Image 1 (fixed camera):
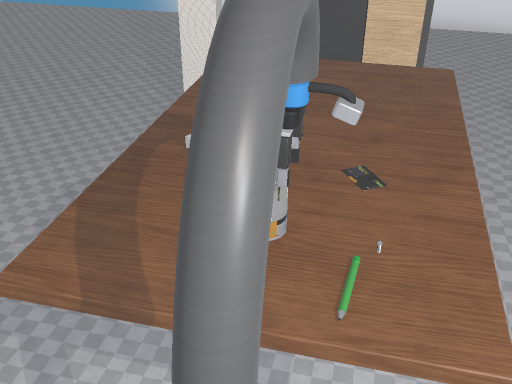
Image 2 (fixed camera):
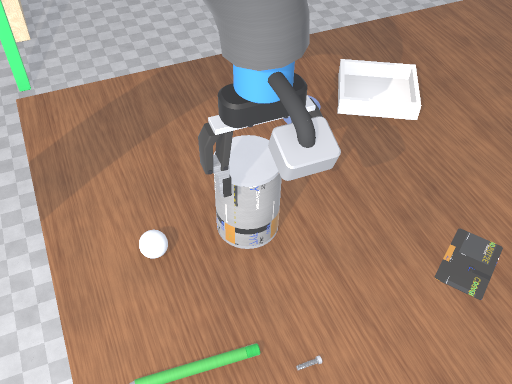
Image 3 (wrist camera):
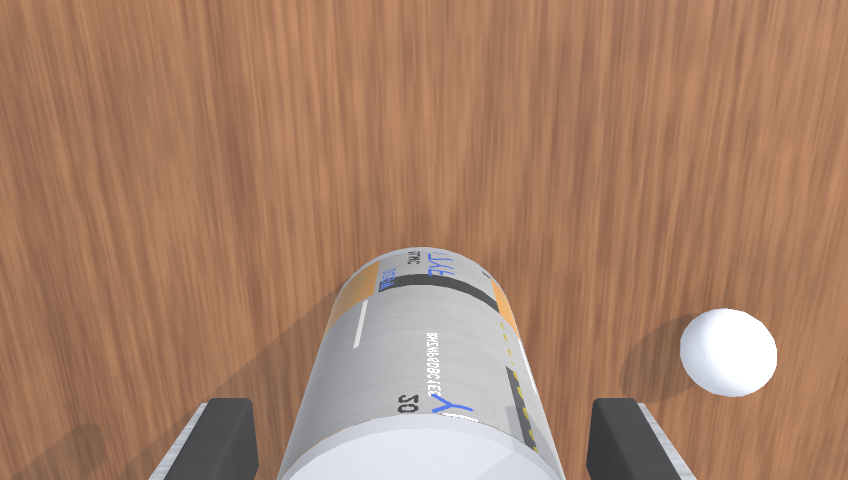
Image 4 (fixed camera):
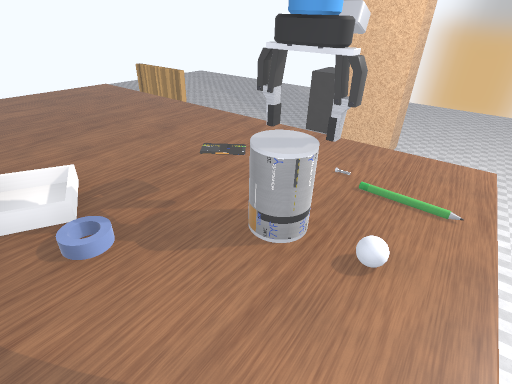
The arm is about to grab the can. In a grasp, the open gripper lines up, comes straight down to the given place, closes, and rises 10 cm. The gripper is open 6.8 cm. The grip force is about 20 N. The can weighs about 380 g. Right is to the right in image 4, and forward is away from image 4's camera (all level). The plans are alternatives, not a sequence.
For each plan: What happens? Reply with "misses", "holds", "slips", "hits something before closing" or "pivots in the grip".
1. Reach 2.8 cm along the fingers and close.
slips
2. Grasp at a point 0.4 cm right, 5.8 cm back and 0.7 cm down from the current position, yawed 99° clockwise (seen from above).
slips
